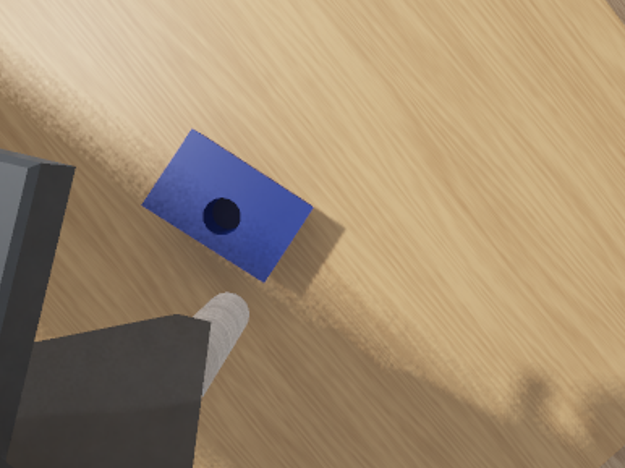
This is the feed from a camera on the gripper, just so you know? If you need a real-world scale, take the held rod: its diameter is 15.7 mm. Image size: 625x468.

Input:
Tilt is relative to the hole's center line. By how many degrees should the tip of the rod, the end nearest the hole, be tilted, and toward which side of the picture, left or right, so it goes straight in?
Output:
4° to the left

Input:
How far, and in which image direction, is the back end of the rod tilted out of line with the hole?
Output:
4° to the left

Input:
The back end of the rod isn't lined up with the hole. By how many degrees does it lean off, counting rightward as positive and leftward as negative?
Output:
-4°

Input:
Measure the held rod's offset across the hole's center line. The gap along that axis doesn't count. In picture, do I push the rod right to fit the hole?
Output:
No

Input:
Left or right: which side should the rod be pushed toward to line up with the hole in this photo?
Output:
left

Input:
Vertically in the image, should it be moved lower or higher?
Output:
Higher
